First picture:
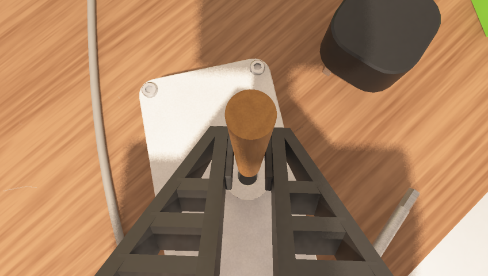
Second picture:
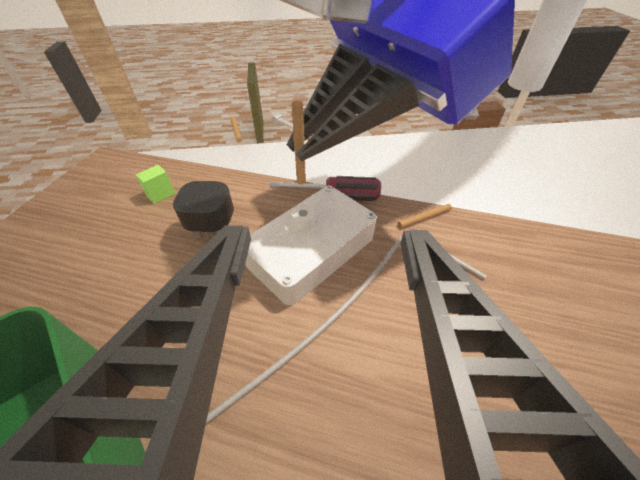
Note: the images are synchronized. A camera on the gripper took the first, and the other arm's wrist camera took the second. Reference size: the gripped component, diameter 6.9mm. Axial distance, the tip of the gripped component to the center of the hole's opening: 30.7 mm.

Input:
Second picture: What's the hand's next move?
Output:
It's lined up and straight, so slide it straight in.
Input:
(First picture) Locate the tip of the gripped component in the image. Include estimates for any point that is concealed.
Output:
(248, 165)
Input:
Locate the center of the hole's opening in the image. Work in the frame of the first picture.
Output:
(247, 175)
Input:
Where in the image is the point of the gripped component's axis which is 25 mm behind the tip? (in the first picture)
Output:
(249, 152)
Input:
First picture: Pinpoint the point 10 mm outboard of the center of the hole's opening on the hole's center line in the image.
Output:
(247, 172)
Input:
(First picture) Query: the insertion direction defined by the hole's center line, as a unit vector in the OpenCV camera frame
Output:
[0.01, 0.20, 0.98]
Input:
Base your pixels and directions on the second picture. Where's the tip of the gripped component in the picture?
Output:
(301, 181)
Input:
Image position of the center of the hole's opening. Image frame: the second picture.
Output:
(303, 212)
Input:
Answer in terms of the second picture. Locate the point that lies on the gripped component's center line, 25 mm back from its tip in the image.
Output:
(299, 151)
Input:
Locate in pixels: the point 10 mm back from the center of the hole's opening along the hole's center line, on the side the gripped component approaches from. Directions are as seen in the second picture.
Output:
(302, 203)
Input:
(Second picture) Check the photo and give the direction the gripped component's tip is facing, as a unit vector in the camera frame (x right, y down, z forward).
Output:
[0.00, 0.67, 0.75]
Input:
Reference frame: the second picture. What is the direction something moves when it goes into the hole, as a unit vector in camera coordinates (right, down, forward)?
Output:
[0.00, 0.66, 0.75]
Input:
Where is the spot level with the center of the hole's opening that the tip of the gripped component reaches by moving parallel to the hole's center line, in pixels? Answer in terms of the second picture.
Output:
(303, 212)
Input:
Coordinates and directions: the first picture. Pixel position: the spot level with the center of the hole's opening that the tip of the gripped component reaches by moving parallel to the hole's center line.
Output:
(248, 175)
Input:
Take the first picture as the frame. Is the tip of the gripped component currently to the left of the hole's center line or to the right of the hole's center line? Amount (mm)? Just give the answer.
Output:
0.4 mm right
